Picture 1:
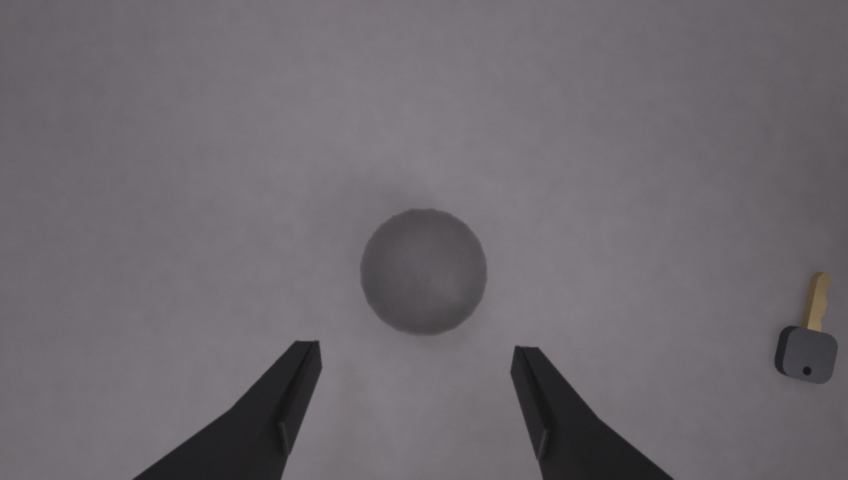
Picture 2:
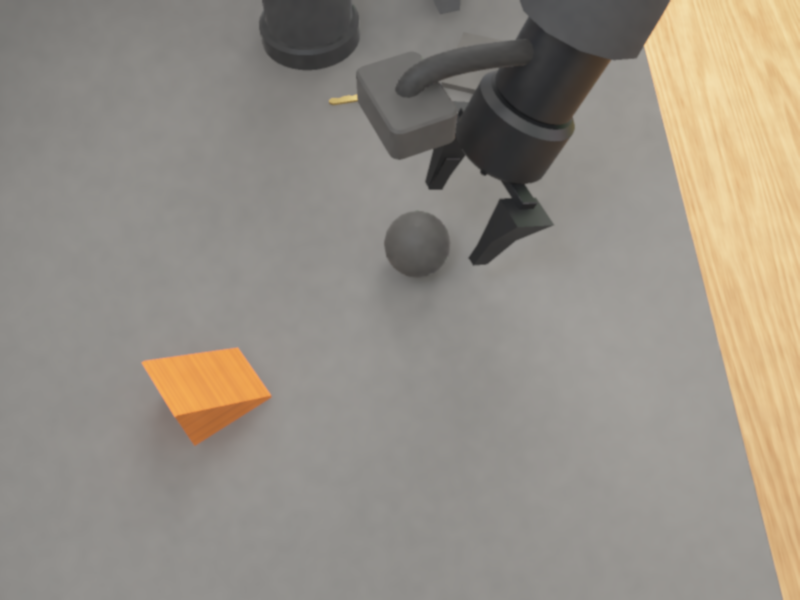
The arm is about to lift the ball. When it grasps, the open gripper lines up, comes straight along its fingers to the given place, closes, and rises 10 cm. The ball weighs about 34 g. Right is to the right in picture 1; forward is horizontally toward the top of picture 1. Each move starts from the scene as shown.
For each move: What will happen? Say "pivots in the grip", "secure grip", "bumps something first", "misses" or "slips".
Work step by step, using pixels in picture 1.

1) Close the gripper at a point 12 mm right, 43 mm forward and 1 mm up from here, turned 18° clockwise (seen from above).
Open fingertips: (361, 199) and (541, 262)
Their height above the table: 37 mm
Way in: clear.
The fingers overlap it by 14 mm from their tips.
They meet a corner or a slope.
That's too steep for friction to hold.
Answer: slips

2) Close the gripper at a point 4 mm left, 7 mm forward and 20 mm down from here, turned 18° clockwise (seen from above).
Open fingertips: (330, 295) and (484, 349)
Their height above the table: 16 mm
Way in: clear.
The fingers overlap it by 14 mm from their tips.
They meet a corner or a slope.
That's too steep for friction to hold.
Answer: slips
